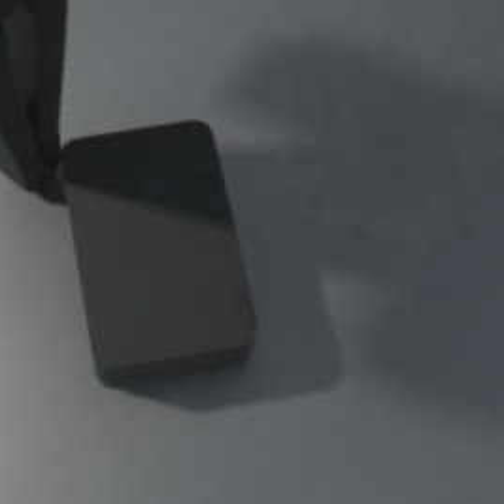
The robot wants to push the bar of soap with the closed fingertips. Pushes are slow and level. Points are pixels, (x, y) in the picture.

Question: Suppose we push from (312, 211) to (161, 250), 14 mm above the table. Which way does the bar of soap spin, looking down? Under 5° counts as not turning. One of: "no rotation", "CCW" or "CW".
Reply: no rotation

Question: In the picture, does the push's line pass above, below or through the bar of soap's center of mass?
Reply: Through it

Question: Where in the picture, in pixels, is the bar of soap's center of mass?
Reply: (155, 251)

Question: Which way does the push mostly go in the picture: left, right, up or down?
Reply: left
